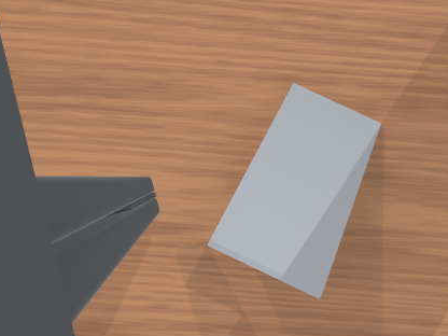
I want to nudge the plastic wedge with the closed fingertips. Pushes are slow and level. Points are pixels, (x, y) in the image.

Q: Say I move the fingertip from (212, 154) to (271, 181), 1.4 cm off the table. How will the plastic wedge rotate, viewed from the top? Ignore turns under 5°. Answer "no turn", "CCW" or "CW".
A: no turn
